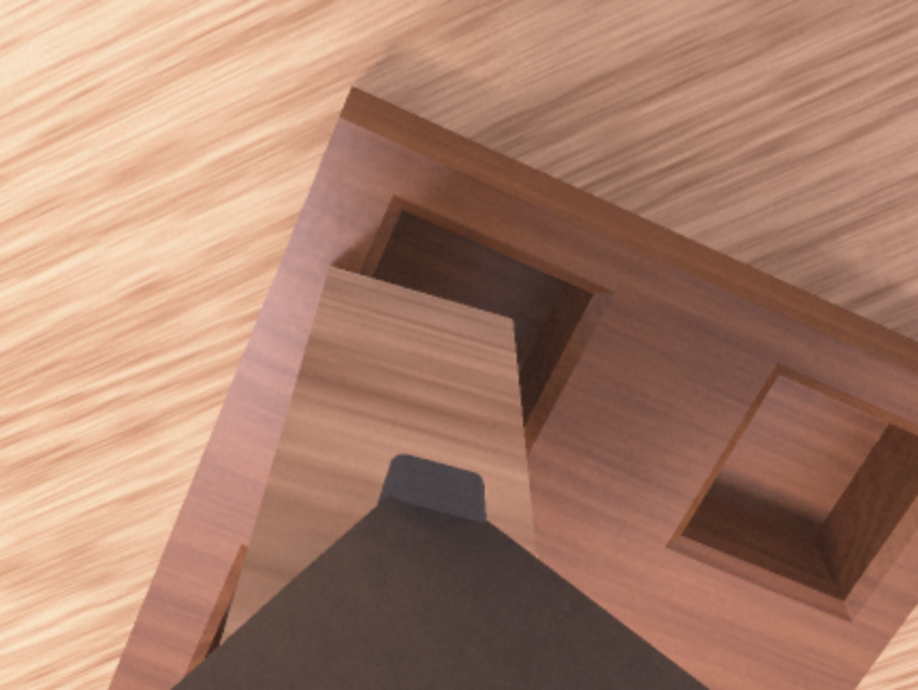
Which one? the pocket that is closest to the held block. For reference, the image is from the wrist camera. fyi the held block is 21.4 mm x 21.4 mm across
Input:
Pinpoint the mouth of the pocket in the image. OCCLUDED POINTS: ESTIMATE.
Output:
[455, 348]
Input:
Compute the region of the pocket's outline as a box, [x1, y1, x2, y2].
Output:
[321, 214, 595, 470]
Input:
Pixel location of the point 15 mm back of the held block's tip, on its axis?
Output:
[389, 434]
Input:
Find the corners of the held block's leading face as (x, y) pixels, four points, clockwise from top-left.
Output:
[329, 265], [512, 318], [456, 477], [284, 430]
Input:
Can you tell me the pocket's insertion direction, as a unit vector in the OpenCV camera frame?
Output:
[0.00, -0.43, 0.90]
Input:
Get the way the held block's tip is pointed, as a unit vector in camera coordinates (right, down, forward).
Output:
[0.01, -0.45, 0.89]
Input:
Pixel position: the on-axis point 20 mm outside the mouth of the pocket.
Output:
[456, 421]
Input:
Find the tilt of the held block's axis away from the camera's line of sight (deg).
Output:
24
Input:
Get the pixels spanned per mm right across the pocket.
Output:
8.7
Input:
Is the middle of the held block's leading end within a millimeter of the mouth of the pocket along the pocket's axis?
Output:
yes
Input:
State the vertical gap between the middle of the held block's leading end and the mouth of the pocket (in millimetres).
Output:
0.4
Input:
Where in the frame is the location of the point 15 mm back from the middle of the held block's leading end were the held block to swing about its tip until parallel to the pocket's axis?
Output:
[390, 431]
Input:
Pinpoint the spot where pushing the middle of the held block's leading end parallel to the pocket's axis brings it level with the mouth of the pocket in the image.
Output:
[395, 374]
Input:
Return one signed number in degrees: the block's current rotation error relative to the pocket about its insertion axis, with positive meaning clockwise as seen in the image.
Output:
-7
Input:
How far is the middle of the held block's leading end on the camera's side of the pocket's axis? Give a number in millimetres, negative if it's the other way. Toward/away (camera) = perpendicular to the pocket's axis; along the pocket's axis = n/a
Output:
-3.6
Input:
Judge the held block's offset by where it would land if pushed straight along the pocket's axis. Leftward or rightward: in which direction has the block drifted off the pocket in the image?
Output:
Leftward
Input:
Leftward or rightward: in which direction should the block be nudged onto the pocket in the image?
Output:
Rightward
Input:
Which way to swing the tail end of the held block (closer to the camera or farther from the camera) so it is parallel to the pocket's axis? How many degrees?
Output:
1 degree closer
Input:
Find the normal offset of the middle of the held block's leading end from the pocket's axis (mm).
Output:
7.7
